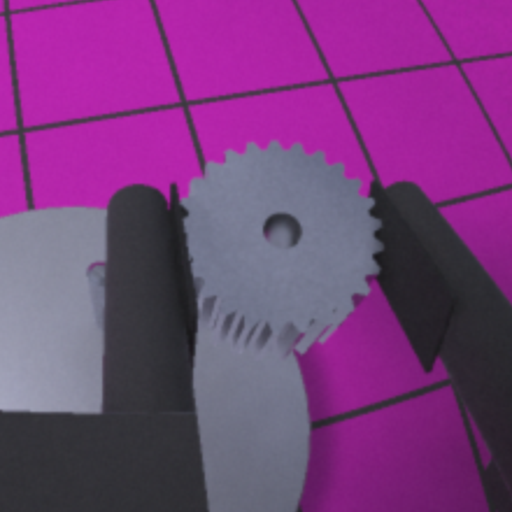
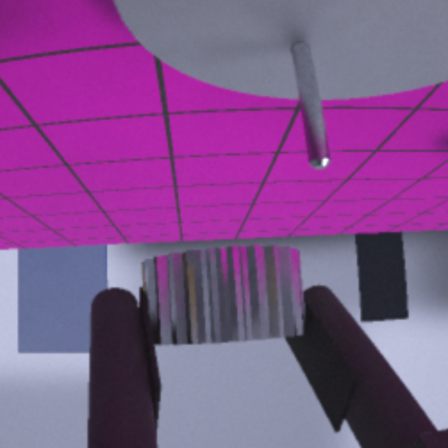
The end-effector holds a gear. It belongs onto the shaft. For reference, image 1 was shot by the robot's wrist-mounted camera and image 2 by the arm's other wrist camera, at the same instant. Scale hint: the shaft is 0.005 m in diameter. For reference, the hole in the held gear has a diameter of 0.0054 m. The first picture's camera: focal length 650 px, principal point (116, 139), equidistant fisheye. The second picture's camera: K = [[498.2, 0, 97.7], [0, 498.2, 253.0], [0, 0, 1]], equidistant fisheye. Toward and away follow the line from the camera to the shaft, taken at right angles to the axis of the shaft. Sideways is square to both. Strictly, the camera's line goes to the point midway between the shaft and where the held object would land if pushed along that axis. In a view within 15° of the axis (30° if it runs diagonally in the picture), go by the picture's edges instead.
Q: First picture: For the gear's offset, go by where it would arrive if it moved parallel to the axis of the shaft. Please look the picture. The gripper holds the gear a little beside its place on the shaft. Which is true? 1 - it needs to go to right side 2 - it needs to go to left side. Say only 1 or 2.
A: 2
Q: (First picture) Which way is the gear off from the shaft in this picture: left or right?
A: right
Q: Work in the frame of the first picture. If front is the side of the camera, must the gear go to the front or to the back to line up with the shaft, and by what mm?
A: To the back, 3 mm.
